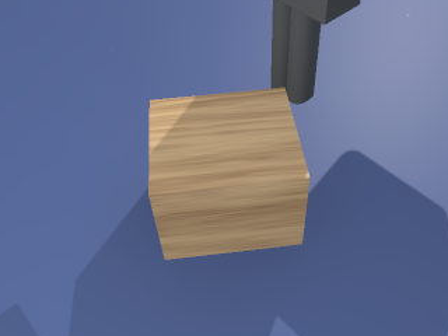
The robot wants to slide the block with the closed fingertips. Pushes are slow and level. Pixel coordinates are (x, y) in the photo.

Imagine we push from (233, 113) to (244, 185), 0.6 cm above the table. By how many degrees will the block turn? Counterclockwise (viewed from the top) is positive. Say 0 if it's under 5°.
-26
